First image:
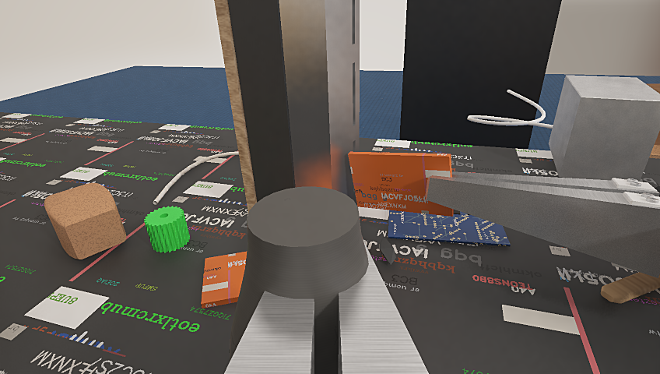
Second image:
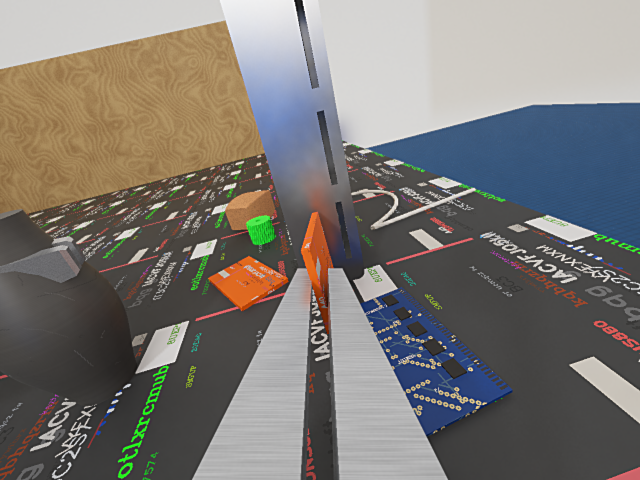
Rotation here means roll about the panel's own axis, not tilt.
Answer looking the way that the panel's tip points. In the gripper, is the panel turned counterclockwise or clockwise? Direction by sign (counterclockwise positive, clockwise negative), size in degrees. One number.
15
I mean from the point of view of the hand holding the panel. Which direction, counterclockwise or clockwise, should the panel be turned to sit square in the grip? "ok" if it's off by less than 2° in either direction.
clockwise
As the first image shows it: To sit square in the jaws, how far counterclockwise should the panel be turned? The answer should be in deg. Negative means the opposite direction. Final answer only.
-15
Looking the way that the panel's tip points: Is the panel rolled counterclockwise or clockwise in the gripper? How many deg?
15° counterclockwise
